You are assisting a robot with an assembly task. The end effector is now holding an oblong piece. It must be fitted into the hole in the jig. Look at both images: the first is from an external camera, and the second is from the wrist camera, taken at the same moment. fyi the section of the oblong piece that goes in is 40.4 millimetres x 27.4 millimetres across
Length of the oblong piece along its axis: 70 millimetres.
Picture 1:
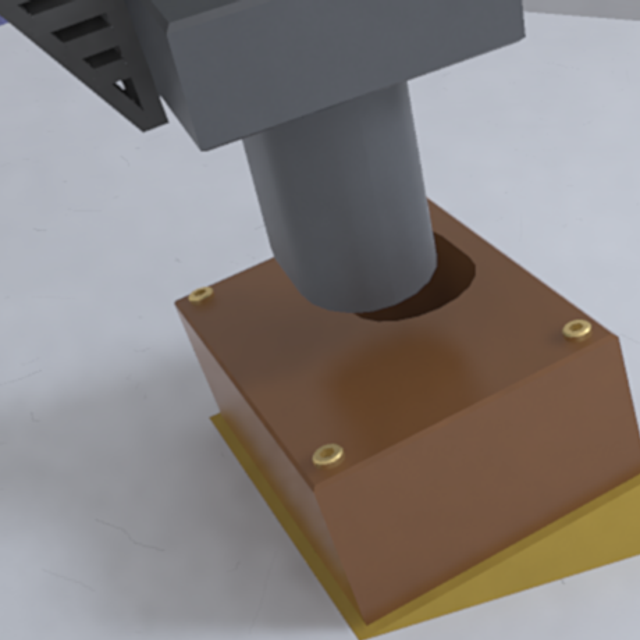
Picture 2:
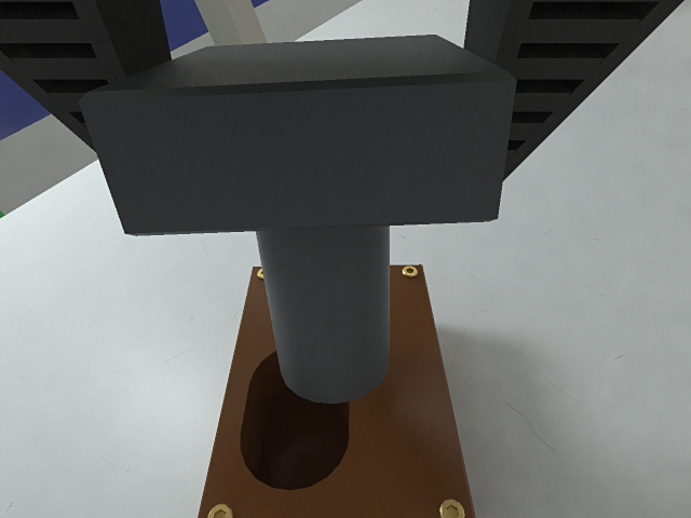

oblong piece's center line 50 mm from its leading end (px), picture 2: (320, 159)
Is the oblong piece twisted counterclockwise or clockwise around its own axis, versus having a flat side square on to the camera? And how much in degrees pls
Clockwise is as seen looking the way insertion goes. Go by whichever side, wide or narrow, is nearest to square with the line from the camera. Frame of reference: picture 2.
clockwise, 5°
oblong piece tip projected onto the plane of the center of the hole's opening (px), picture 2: (337, 372)
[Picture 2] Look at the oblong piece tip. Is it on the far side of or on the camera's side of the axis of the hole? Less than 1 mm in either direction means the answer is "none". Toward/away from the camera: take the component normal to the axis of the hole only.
far side
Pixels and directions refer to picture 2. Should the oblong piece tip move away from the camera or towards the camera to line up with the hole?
towards
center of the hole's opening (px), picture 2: (297, 407)
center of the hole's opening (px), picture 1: (398, 272)
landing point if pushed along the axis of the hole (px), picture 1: (372, 312)
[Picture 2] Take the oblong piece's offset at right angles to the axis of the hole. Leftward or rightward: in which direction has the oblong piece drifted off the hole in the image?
Rightward
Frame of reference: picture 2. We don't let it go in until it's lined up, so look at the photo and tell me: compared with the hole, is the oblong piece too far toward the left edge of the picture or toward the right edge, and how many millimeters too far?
Toward the right edge, 12 mm
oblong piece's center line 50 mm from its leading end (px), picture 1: (302, 19)
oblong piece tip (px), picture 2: (335, 340)
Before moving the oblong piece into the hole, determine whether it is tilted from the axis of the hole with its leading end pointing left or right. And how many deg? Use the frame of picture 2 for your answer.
right, 1°
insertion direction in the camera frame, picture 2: [0.00, 0.76, 0.65]
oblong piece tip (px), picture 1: (352, 250)
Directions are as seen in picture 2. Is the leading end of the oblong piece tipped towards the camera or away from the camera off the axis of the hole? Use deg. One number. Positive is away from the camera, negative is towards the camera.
-11
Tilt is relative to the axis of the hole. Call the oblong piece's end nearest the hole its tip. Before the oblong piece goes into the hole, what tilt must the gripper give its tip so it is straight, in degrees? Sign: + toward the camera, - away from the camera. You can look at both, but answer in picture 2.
-11°
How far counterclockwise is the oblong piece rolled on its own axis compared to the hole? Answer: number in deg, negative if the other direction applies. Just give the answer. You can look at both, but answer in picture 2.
-1
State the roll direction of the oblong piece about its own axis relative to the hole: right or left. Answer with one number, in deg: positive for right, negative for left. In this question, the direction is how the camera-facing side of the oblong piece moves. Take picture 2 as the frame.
-1
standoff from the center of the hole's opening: 1.5 cm
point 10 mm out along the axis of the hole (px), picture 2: (294, 387)
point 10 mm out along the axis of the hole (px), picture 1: (385, 231)
